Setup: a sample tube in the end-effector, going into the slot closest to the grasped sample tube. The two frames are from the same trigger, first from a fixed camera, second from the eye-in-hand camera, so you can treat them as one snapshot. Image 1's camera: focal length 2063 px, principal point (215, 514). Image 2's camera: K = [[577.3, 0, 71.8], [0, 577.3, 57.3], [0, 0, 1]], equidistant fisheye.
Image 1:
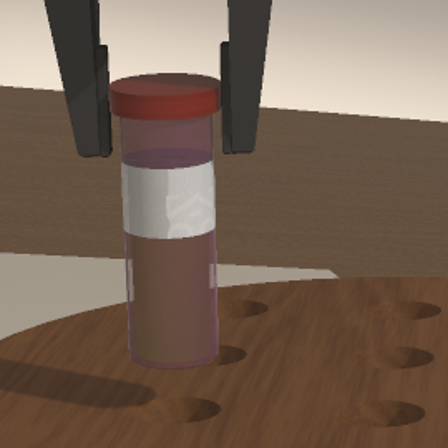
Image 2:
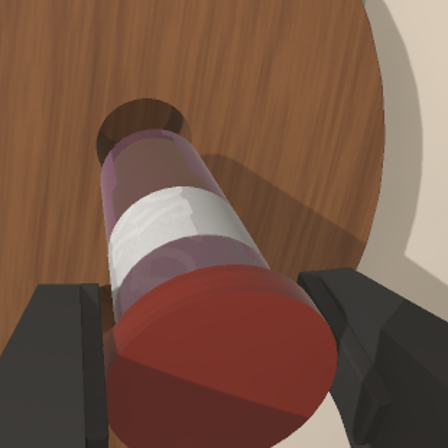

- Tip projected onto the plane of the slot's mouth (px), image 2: (144, 154)
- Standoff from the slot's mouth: 13 mm
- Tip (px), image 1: (174, 357)
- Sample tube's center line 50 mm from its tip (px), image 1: (167, 165)
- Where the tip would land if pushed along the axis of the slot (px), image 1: (175, 407)
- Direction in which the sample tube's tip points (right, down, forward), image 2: [0.01, -0.16, 0.99]
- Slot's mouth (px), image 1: (175, 410)
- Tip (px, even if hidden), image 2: (151, 177)

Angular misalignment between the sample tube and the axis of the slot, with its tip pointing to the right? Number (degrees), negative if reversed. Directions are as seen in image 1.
-0.1
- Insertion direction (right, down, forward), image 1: [0.03, 0.94, 0.34]
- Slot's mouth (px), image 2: (144, 144)
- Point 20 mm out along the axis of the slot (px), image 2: (155, 178)

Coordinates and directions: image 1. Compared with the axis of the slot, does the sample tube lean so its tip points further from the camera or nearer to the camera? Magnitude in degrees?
Further, 3.2°

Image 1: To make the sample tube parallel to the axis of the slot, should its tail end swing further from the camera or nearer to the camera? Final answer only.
Further

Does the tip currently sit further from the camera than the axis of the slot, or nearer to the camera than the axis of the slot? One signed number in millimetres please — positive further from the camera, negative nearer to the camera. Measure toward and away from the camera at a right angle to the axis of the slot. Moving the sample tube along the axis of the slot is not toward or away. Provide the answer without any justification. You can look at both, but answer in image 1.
+3

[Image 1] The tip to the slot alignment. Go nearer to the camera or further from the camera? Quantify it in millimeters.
Nearer, 3 mm
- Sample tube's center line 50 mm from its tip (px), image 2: (193, 299)

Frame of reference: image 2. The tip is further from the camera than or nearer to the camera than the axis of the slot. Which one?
Further

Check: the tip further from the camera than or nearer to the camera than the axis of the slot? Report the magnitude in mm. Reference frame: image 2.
Further, 3 mm

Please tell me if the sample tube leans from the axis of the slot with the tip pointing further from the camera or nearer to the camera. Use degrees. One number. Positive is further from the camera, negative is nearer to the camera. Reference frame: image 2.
+3.1

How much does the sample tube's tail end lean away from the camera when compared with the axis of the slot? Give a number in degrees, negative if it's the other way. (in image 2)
-3.1
